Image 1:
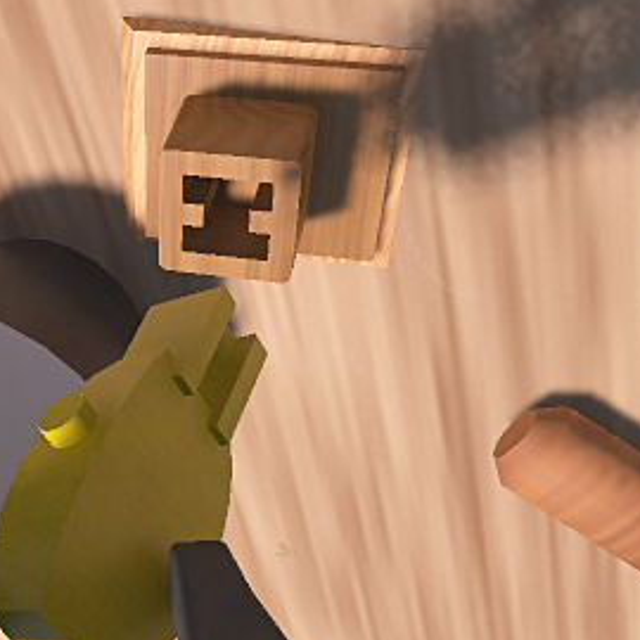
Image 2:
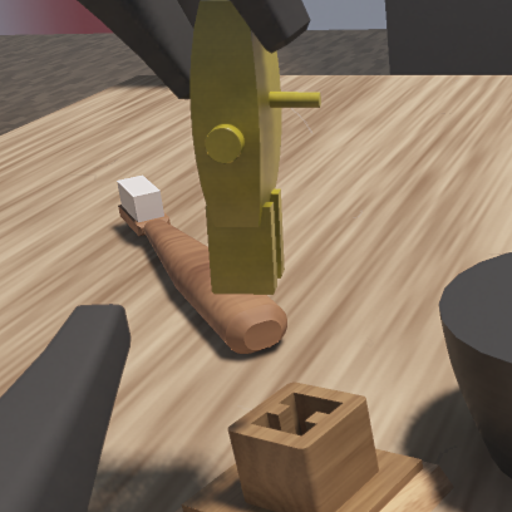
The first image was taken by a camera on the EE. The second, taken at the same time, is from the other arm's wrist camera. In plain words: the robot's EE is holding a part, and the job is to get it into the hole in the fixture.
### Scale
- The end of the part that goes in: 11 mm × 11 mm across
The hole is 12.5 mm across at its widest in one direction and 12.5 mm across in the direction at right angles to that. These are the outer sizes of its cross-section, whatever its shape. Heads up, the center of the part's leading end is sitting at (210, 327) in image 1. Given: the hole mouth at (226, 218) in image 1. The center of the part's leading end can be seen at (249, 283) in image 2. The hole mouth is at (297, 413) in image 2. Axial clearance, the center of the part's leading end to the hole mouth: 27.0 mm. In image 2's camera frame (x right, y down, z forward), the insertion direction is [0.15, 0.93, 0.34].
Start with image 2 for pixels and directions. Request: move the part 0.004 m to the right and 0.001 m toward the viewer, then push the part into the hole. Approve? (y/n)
No. Swing the part's rear end 8° to the left, pivoting on its leading end. Turn it 31° clockwise, as seen from its rear end. Then make that move, and guide it straight in.
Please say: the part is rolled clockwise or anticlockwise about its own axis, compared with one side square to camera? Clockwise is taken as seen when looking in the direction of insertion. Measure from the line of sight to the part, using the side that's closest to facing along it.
clockwise
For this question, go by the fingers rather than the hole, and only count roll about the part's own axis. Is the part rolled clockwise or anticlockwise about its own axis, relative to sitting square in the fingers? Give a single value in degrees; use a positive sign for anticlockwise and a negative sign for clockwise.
36
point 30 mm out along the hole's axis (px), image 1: (180, 352)
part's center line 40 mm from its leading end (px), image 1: (87, 581)
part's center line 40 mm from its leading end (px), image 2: (235, 55)
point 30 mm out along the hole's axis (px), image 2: (265, 264)
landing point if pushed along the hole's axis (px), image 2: (278, 415)
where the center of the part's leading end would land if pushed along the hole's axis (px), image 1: (248, 208)
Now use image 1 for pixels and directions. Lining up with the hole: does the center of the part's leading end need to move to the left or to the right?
left
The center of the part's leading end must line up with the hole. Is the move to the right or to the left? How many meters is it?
left, 0.002 m
